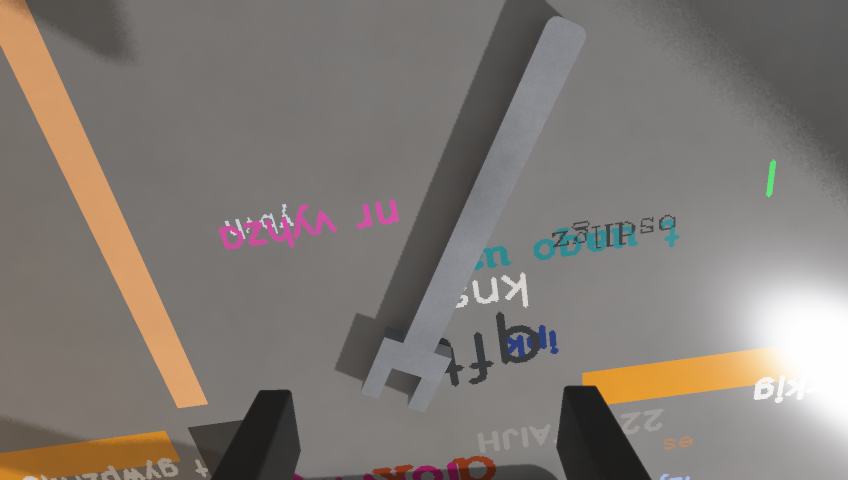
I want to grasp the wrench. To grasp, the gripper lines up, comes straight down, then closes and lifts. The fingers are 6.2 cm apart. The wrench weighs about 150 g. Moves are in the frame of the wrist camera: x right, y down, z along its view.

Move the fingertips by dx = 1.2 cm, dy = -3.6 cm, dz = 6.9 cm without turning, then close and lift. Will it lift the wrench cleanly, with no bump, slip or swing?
Yes

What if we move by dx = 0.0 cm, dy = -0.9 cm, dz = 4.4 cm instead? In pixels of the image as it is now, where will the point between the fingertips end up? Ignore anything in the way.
(426, 340)

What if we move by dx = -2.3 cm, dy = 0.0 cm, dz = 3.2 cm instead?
(350, 380)
